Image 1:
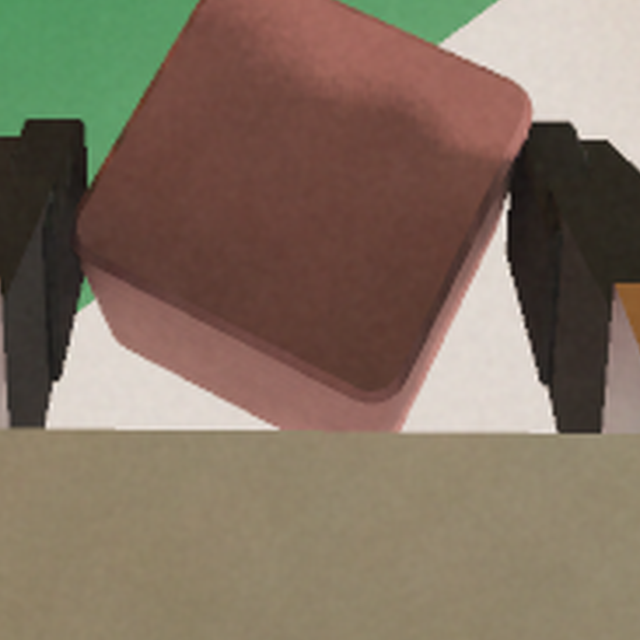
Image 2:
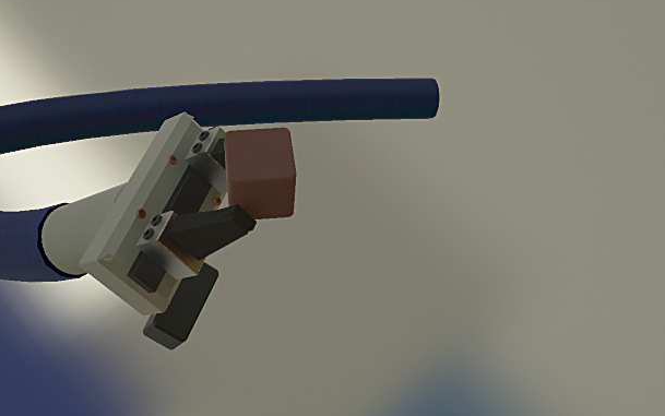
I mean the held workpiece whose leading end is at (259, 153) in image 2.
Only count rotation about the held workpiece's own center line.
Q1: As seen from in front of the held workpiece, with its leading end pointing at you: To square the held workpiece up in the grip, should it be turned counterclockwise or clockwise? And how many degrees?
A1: clockwise, 27°

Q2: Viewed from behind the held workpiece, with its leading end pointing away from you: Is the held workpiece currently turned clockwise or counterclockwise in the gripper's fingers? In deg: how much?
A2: clockwise, 27°

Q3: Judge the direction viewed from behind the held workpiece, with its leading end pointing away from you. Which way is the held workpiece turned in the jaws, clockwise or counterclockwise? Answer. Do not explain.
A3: clockwise

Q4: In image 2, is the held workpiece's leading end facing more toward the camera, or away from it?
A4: toward

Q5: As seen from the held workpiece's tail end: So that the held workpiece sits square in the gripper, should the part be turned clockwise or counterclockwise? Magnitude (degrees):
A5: counterclockwise, 27°
